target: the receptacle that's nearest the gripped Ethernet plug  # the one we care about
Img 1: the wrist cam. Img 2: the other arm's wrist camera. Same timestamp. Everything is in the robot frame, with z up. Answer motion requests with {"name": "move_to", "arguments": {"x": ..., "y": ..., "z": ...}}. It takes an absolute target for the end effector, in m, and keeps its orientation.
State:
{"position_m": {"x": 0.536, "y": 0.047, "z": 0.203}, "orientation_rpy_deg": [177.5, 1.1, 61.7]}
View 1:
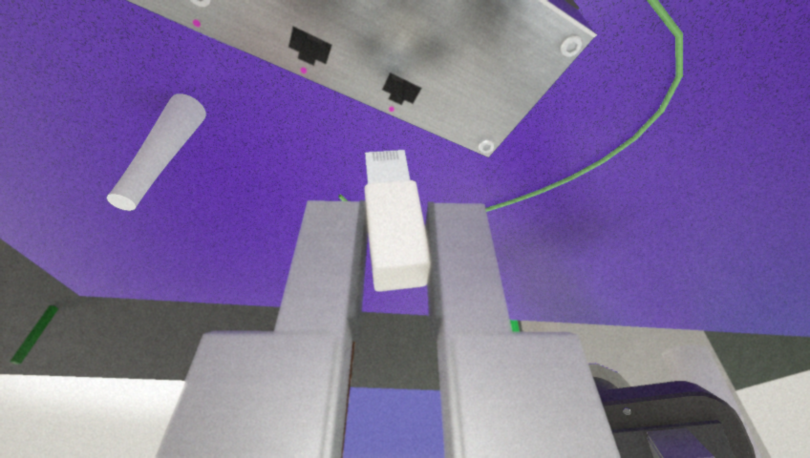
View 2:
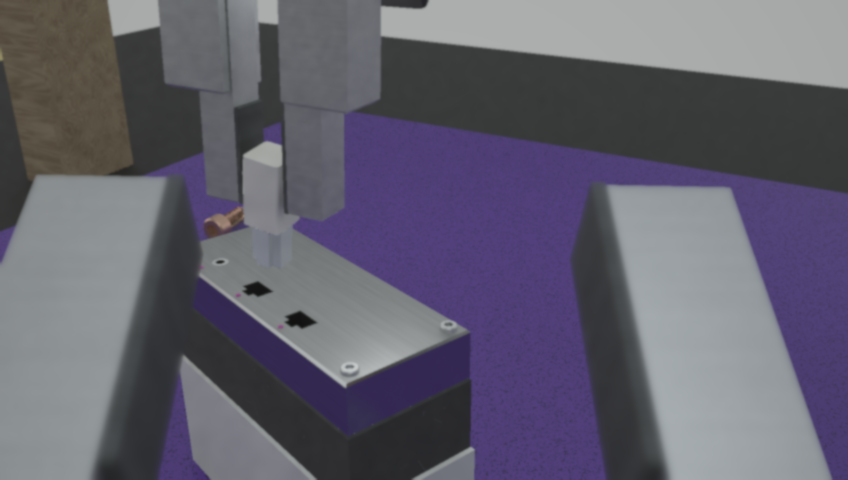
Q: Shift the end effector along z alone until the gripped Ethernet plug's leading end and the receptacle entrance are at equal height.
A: {"name": "move_to", "arguments": {"x": 0.536, "y": 0.047, "z": 0.176}}
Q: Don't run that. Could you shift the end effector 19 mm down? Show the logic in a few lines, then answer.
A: Now at {"x": 0.536, "y": 0.047, "z": 0.203}
Move by {"x": 0.000, "y": 0.000, "z": -0.019}
x: 0.536 + 0.000 = 0.536
y: 0.047 + 0.000 = 0.047
z: 0.203 - 0.019 = 0.184
Final answer: {"name": "move_to", "arguments": {"x": 0.536, "y": 0.047, "z": 0.184}}
